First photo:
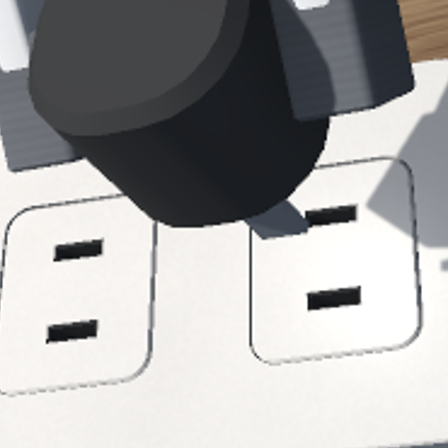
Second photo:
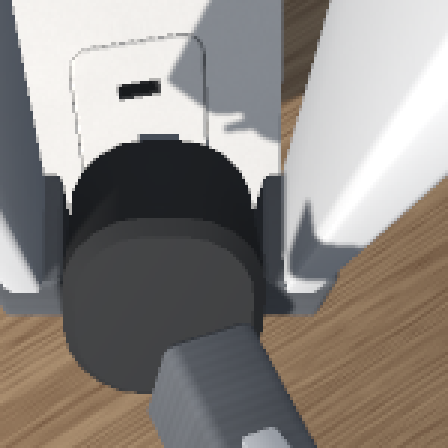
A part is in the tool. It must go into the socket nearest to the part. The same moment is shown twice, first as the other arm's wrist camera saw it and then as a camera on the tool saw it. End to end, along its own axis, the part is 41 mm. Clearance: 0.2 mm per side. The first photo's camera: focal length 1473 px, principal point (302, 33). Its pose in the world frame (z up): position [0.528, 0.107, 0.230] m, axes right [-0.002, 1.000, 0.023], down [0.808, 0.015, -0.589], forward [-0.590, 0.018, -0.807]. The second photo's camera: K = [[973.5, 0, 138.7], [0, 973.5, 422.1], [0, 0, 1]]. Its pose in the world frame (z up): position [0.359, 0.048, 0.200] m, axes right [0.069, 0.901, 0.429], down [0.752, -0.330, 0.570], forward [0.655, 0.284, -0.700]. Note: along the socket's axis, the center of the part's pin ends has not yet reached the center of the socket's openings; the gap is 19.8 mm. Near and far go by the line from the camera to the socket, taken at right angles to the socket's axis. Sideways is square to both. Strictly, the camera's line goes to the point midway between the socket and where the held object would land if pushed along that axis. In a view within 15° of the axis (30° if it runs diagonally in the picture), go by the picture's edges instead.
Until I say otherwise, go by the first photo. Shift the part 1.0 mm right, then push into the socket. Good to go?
No. Swing the part's tail end 9.4 deg right and 4.4 deg closer to the camera, pivoting on its leading end. Roll it 5.1 deg counterclockwise, as seen from its tail end. Then make that move, and push it straight in.

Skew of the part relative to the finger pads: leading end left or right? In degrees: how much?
0.0 deg
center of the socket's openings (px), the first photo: (332, 256)
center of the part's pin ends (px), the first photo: (290, 187)
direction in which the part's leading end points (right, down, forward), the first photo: [0.41, 0.54, 0.74]
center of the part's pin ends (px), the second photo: (158, 174)
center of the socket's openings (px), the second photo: (142, 123)
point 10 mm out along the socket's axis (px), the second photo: (153, 147)
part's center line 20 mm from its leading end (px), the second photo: (160, 237)
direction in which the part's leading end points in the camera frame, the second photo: [0.00, -0.66, 0.75]
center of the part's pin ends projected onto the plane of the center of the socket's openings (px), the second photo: (137, 124)
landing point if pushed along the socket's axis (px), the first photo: (325, 257)
